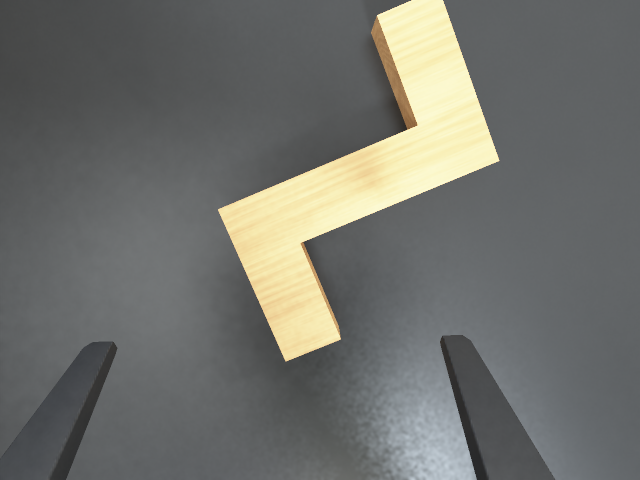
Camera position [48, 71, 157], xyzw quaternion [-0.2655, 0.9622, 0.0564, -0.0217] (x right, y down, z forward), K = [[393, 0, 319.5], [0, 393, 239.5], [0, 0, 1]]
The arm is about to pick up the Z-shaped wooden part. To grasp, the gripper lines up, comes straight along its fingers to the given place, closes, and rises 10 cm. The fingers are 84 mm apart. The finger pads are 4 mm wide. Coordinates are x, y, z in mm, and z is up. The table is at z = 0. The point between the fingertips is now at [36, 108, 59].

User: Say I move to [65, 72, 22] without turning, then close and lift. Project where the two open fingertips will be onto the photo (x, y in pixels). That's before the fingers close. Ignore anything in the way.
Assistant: [145, 170] and [394, 166]

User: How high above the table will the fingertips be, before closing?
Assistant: 22 mm

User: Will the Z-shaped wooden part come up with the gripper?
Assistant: No
